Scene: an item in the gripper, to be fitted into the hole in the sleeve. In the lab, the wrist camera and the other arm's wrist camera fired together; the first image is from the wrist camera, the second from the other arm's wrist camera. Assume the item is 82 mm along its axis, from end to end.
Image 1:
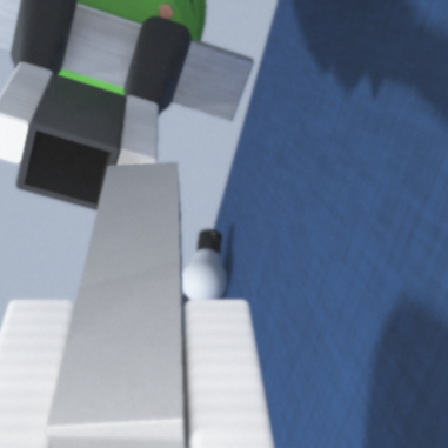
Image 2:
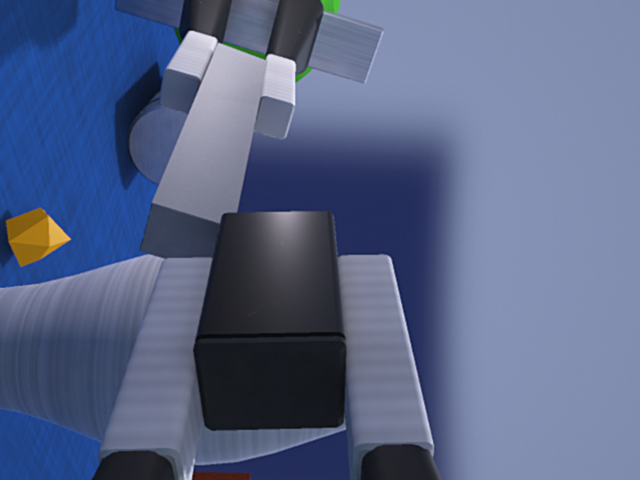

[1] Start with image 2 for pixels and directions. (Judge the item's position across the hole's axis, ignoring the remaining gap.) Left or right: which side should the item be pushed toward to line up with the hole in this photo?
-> right

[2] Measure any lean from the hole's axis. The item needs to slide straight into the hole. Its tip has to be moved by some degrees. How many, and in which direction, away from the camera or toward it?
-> 4.0 degrees, toward the camera.

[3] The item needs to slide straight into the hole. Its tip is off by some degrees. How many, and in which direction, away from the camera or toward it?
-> 4.0 degrees, away from the camera.

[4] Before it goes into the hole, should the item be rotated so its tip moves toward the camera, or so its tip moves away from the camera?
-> It should be rotated so its tip moves toward the camera.
